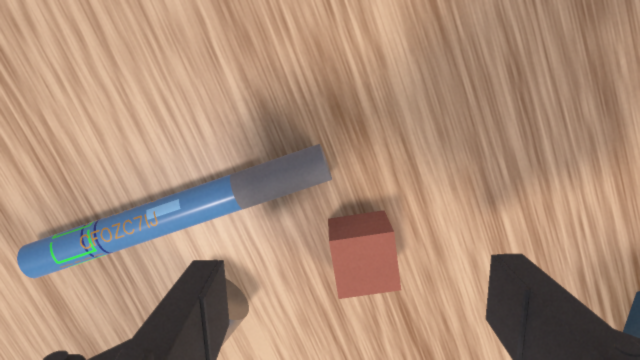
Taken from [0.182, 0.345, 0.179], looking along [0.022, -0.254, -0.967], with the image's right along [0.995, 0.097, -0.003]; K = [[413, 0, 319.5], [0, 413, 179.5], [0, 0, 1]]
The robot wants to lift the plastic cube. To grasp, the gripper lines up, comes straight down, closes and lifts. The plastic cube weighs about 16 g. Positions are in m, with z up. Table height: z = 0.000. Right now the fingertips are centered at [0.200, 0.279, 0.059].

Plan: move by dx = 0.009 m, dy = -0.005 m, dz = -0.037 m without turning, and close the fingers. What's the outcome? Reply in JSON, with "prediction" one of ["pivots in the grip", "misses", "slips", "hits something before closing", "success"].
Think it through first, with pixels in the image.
Open fingertips: [269, 258] and [472, 254]
Their height above the table: 0.022 m
Way in: clear.
The fingers overlap it by 0.004 m from their tips.
Width at the pads: 0.027 m
Once gripped, the pads press on it head-on.
Weight: about 16 g
Center of mass: [362, 252], 0.003 m horizontally from the middle of where it's gripped
The pads can hold that.
Answer: {"prediction": "success"}
